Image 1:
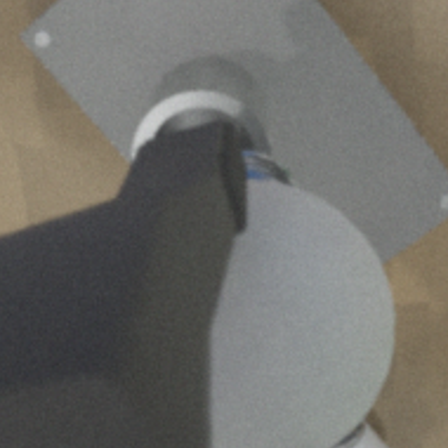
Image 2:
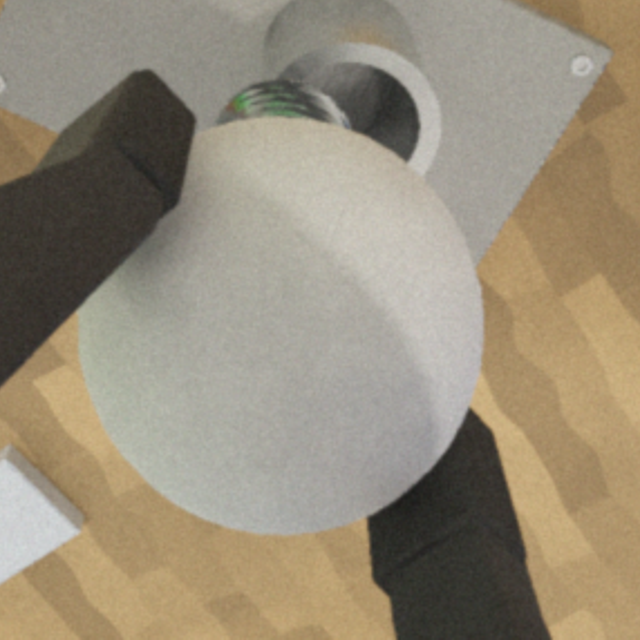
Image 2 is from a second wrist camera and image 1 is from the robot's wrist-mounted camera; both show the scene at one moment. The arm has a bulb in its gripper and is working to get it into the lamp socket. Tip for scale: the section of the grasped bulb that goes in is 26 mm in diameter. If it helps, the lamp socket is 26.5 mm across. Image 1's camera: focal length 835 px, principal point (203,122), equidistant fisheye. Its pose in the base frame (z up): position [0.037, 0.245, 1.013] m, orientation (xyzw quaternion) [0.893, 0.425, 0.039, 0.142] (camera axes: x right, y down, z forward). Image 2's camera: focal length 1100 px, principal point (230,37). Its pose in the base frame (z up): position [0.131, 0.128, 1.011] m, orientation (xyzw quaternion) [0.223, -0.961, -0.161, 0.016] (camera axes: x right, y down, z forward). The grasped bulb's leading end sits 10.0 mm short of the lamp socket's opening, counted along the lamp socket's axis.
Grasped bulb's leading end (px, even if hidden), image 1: (246,199)
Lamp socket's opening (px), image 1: (201,158)
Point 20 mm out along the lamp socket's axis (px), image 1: (196,188)
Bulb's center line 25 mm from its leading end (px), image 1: (246,246)
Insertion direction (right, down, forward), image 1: [0.05, -0.29, 0.96]
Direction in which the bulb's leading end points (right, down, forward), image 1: [0.05, -0.30, 0.95]
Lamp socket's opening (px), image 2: (349,128)
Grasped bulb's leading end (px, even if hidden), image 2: (281,142)
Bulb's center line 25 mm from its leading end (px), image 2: (280,205)
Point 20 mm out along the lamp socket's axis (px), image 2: (356,175)
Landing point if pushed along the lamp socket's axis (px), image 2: (280,120)
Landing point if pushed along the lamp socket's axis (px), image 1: (246,184)

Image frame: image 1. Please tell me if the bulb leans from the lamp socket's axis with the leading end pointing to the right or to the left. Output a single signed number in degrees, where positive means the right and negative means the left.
0

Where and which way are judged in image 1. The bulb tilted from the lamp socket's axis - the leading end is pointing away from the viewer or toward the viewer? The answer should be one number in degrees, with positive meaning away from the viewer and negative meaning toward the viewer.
-1

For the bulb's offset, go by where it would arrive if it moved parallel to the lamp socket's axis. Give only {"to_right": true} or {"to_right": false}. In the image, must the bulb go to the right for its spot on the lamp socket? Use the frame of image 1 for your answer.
{"to_right": false}

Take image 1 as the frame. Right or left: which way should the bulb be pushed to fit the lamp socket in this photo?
It should be pushed to the left.

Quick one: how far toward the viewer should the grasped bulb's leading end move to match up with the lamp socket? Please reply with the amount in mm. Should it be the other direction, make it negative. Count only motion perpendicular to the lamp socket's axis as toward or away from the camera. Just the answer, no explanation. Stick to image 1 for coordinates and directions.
5.8

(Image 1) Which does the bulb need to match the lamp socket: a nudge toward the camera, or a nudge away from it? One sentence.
It needs a nudge toward the camera.
